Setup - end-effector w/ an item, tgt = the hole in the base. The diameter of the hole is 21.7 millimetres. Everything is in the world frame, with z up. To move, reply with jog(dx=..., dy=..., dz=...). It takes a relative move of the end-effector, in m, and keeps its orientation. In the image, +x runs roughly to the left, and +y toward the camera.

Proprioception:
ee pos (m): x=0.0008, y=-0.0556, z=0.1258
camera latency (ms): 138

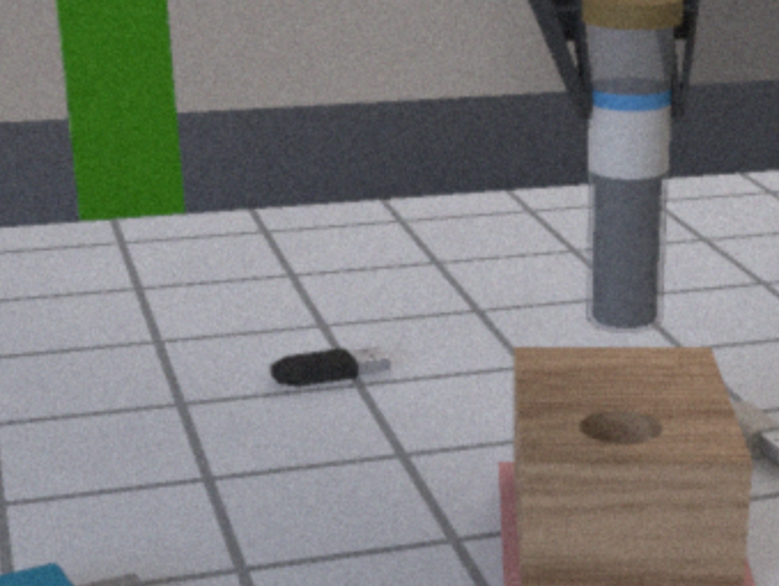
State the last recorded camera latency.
138 ms
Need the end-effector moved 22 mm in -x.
jog(dx=-0.0220, dy=0.0000, dz=0.0000)
